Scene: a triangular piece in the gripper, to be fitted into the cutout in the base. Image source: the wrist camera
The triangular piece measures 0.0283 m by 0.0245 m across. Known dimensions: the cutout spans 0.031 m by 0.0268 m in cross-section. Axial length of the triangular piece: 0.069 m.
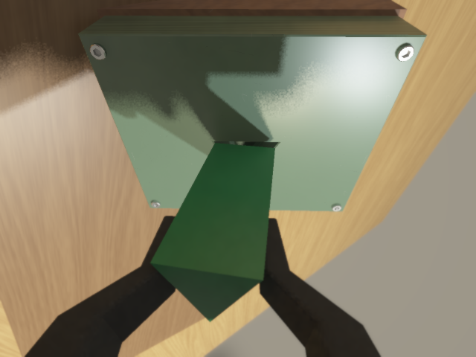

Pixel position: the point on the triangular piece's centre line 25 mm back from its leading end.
(235, 191)

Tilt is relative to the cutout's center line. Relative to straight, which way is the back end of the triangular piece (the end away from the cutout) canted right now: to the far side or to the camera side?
Camera side

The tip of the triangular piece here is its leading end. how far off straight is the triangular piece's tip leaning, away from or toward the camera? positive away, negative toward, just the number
+12°

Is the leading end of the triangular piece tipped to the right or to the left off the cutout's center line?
Right

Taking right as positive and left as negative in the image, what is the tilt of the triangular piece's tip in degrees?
8°

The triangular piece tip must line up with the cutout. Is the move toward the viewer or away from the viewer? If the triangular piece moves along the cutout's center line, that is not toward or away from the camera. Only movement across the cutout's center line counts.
Away
